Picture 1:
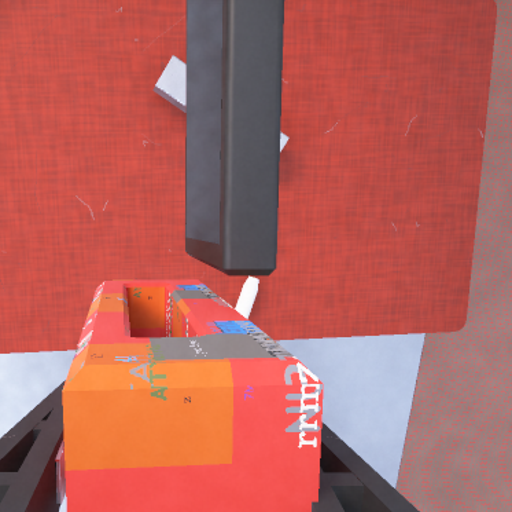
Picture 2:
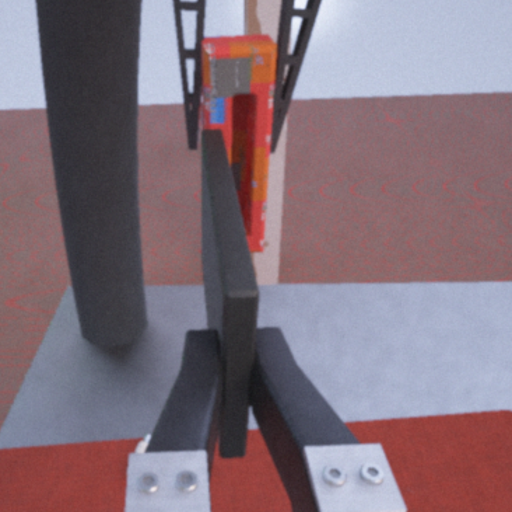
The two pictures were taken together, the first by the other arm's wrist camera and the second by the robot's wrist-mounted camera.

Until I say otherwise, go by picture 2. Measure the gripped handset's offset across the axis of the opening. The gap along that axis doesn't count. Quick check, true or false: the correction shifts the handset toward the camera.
True
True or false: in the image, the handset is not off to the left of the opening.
False
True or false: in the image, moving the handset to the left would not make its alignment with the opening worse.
False
